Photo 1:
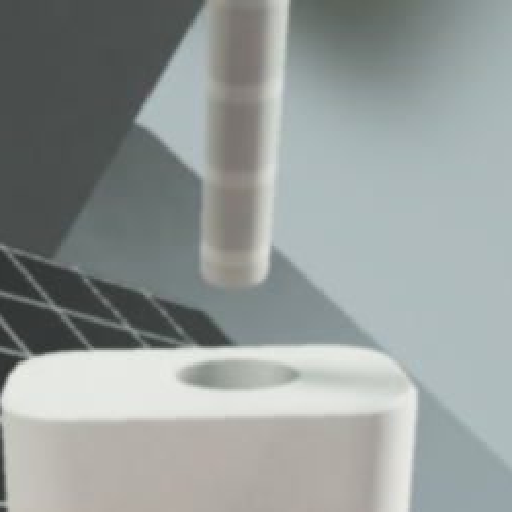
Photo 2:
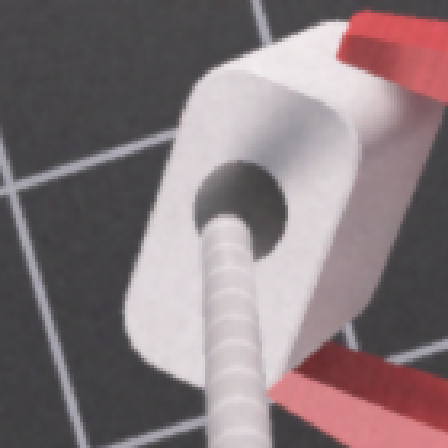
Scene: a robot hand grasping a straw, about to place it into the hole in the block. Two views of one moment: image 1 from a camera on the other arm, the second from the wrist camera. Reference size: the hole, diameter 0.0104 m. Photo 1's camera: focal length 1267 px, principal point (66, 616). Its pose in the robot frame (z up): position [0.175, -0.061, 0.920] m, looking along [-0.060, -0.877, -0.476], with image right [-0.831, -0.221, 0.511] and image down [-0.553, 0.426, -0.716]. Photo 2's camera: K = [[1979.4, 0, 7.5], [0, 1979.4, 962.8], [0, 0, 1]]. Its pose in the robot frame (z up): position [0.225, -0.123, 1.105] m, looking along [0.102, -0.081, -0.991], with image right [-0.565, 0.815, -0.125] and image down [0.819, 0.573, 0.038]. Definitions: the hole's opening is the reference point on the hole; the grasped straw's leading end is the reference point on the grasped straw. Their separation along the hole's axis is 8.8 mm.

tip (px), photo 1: (233, 269)
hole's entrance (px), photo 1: (236, 374)
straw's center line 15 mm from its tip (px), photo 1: (243, 80)
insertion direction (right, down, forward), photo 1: [0.04, 0.90, 0.43]
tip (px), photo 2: (225, 241)
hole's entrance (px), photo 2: (240, 213)
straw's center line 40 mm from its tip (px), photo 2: (236, 395)
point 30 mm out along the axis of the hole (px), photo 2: (135, 276)
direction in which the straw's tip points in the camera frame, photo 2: [0.06, -0.62, 0.78]
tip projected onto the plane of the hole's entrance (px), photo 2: (253, 224)
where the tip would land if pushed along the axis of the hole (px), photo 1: (231, 379)
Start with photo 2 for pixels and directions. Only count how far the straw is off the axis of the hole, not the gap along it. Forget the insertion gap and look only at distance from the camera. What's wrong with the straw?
Too close to the camera.
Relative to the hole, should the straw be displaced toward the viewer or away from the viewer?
Away from the viewer
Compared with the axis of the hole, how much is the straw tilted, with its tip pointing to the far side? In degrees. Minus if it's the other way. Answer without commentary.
15
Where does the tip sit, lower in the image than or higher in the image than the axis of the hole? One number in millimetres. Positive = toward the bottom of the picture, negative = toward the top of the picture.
1.6
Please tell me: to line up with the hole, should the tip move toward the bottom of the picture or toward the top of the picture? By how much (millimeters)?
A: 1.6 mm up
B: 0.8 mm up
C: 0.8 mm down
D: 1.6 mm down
A
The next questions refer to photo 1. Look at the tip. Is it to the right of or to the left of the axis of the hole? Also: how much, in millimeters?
left, 0.4 mm
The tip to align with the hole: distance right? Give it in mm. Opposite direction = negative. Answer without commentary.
0.4
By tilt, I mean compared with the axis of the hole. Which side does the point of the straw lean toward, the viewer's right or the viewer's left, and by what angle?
The viewer's left, 2°
